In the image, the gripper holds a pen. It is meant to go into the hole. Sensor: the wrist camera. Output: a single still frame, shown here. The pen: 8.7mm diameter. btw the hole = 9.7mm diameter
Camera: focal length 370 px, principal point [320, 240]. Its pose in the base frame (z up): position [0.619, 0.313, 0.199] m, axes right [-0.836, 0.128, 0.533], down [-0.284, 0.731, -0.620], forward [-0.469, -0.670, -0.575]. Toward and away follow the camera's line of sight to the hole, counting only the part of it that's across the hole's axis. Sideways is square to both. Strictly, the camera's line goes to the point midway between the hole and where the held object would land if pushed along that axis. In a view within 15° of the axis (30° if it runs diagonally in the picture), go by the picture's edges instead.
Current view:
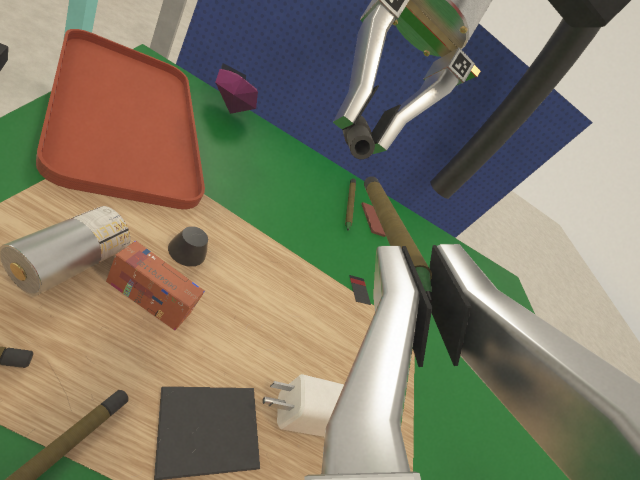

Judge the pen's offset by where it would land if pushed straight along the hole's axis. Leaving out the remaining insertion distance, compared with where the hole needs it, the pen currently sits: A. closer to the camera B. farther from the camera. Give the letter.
B
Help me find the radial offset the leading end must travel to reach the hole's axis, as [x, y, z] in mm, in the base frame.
[9.5, -4.3, 9.9]
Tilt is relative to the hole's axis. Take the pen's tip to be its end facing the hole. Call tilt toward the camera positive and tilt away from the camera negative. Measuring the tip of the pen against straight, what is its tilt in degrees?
-6°
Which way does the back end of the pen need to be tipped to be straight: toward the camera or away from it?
The back end needs to be tipped away from the camera.
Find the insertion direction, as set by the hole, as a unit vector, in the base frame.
[-0.24, -0.95, -0.18]
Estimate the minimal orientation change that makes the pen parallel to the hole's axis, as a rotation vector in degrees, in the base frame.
[-5, 1, 3]
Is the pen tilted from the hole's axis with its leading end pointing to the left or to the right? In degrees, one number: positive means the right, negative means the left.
-2
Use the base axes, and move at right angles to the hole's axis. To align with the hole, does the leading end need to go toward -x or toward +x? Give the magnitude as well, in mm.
+x, 9.5 mm
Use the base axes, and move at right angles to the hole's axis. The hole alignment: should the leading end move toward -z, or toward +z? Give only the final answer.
+z
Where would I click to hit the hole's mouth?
[362, 147]
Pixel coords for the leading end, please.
[371, 183]
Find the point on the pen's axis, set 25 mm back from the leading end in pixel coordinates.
[377, 196]
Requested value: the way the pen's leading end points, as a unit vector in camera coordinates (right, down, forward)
[-0.02, -0.42, 0.91]
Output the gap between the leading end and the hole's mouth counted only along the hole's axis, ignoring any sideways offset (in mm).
24.1 mm
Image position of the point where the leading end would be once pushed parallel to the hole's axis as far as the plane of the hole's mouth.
[366, 168]
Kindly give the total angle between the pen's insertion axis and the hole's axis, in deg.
6 degrees
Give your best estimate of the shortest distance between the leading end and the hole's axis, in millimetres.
14.4 mm
